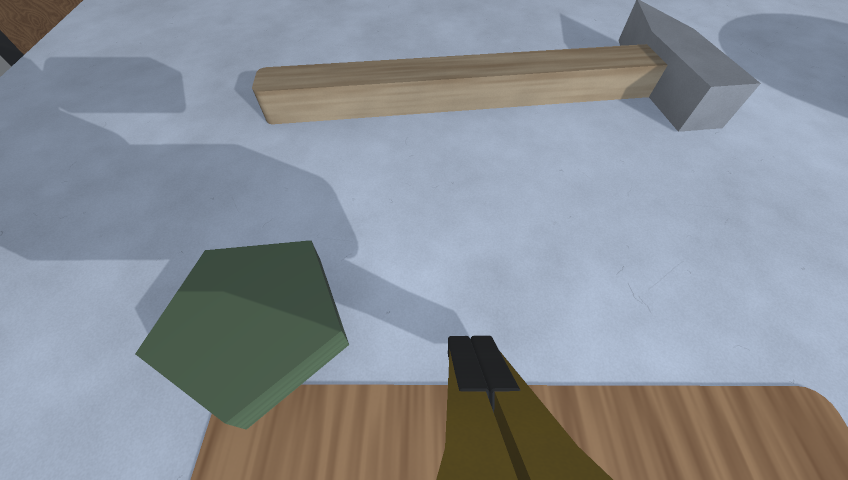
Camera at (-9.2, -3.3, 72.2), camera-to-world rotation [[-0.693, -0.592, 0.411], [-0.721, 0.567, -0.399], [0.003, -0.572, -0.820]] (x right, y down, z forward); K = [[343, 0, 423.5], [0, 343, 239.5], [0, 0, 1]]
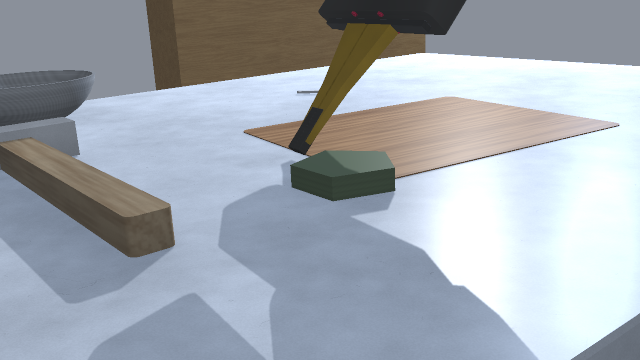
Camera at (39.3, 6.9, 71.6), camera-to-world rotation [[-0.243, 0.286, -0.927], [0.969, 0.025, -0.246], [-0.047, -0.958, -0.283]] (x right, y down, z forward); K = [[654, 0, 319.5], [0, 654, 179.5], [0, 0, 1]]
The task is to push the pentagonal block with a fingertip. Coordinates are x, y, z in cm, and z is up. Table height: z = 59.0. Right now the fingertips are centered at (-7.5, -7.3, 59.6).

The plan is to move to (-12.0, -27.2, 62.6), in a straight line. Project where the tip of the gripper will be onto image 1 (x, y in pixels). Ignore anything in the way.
(825, 105)

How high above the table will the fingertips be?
3.6 cm

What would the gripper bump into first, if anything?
Nothing
